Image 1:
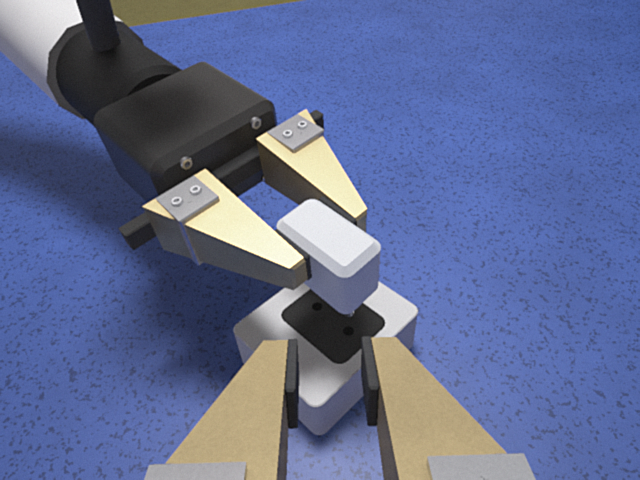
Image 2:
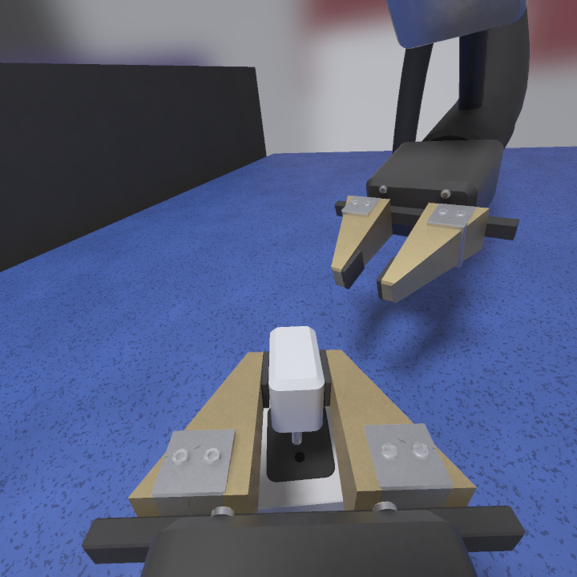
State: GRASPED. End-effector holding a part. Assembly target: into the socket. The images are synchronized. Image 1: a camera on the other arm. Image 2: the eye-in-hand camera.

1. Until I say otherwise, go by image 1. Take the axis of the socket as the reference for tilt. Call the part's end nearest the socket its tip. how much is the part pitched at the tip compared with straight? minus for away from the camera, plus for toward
-6°
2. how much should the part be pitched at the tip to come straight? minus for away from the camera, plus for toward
+6°
